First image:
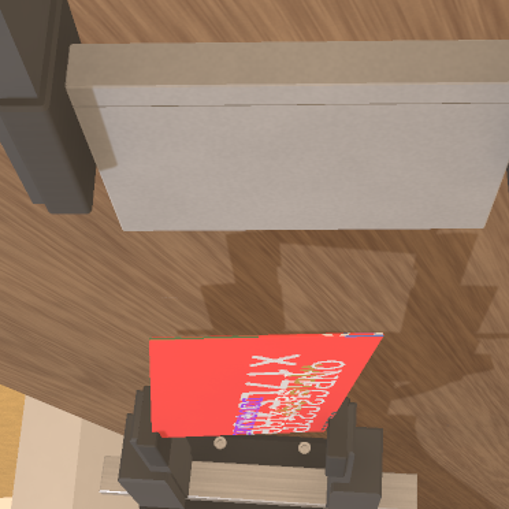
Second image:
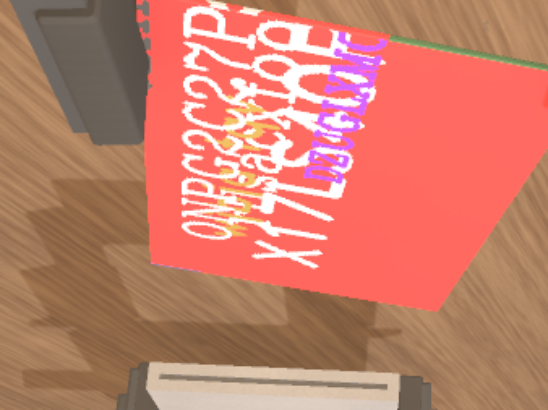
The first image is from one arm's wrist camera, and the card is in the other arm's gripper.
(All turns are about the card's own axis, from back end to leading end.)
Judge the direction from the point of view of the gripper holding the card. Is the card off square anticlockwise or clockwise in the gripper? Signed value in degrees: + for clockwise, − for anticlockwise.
+8.0
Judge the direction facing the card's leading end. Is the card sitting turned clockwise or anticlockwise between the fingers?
Anticlockwise
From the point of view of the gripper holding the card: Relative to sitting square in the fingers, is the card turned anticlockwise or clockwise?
Clockwise
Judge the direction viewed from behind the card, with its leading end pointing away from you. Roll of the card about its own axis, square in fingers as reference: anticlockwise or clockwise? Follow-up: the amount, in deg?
Clockwise, 8.0°
